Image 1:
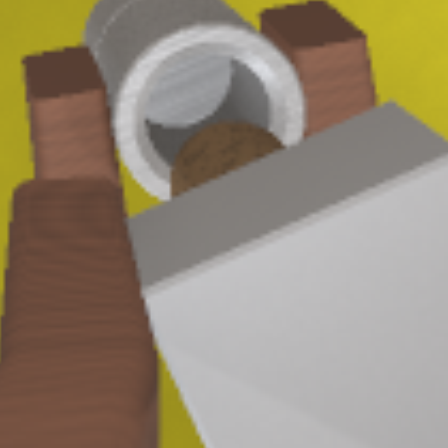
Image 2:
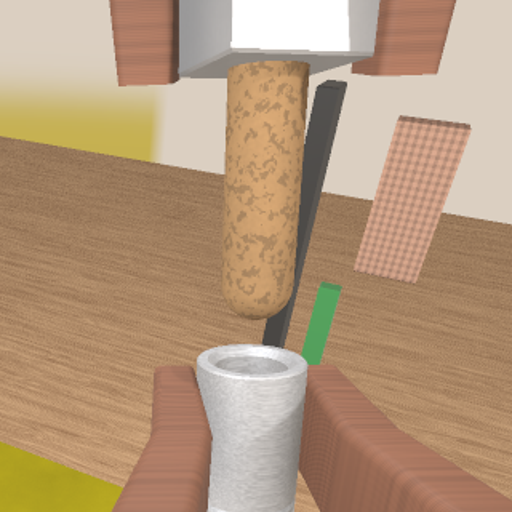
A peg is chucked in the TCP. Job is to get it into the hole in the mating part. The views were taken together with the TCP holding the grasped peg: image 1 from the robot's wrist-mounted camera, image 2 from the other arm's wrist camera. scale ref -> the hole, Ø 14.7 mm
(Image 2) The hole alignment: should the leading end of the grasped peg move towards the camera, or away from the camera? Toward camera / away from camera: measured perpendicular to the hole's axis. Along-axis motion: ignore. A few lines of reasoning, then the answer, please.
Image 2: tip at (254,318), hole at (251,359)
Image 1: tip at (223,169), hole at (210,119)
Let g be the gap along the axis, d the offset away from image 2's camera, and s the offset to the right in image 2
s ≈ 0.2 mm
In image 2 it looks 8.0 mm out along the axis: 0.95 g + 0.31 d = 8.0
In image 1 it looks 5.3 mm out along the axis: 0.26 g - 0.75 d + 0.61 s = 5.3
Solving: g = 9.6 mm, d = -3.6 mm
Answer: Away
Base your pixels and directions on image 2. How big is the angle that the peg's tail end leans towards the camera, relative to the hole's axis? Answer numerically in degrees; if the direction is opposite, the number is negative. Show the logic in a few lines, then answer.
If it were straight, the peg would be seen about 76° from end-on
It's seen about 76° from end-on
Its tail end leans 76 - 76 = 0°
Answer: 0
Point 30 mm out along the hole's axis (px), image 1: (258,185)
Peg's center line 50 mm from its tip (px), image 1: (324,319)
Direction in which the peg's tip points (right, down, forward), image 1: [-0.03, -0.27, 0.96]
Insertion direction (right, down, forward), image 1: [-0.03, -0.28, 0.96]
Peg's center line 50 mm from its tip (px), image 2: (270,19)
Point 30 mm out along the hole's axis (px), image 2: (260,206)
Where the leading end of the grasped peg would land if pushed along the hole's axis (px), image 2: (252,365)
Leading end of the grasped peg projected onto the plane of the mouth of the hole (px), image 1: (209,149)
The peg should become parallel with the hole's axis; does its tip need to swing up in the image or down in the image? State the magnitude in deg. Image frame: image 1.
Up, 1 degree
